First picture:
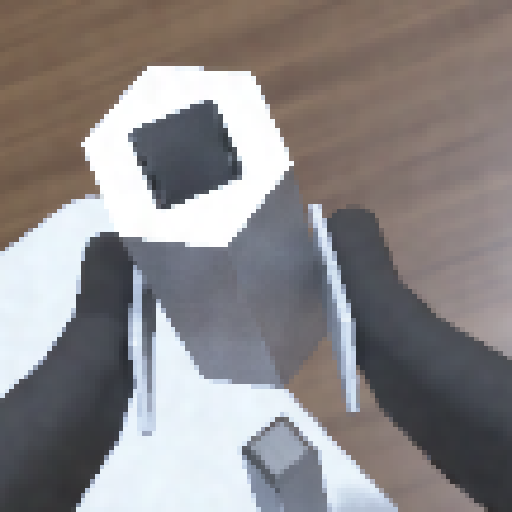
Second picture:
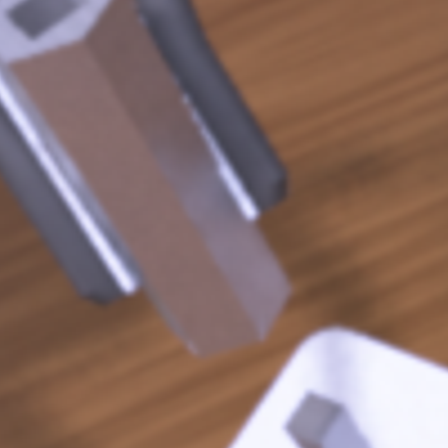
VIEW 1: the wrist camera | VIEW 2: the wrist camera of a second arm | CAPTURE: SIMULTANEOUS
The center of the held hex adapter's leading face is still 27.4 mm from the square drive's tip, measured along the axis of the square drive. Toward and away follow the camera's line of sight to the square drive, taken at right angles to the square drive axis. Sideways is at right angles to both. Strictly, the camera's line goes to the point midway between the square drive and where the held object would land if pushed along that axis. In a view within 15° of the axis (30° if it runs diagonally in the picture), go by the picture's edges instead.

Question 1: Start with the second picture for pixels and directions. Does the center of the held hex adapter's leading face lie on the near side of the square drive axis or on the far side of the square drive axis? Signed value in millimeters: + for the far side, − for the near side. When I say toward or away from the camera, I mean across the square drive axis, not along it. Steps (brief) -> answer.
The second picture: leading end at (230, 309), square drive at (310, 413)
The first picture: leading end at (254, 317), square drive at (278, 448)
Let g be the gap along the axis, d the offset away from the second picture's camera, and s the offset to the right in the second picture
s ≈ -0.6 mm
In the second picture it looks 14.5 mm out along the axis: 0.62 g + 0.78 d = 14.5
In the first picture it looks 12.4 mm out along the axis: 0.34 g - 0.94 d - 0.03 s = 12.4
Solving: g = 27.5 mm, d = -3.2 mm
Answer: -3.2

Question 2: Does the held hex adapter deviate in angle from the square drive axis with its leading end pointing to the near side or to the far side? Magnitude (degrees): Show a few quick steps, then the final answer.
If it were straight, the held hex adapter would be seen about 43° from end-on
It's seen about 50° from end-on
Its rear end leans 50 - 43 = 7° to the far side, so its leading end points to the near side
Answer: Near side, 7°

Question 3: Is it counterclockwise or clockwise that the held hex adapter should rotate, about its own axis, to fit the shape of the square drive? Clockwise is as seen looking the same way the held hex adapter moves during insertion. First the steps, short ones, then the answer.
Across its leading end, its midline runs from (185, 344) to (276, 276)
Matched to the square drive, that would run from (196, 351) to (264, 269)
So it's rolled about 18° clockwise
Answer: Counterclockwise
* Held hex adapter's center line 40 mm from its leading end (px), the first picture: (189, 163)
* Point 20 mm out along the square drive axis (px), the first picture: (263, 379)
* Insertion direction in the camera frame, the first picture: [0.09, 0.56, 0.82]
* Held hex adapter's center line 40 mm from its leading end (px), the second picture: (55, 23)
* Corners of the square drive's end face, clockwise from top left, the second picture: (305, 390), (337, 404), (315, 436), (283, 422)
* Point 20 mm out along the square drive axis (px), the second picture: (248, 326)
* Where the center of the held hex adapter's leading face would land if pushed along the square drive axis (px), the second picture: (318, 432)
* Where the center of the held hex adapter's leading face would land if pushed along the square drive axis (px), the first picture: (277, 420)
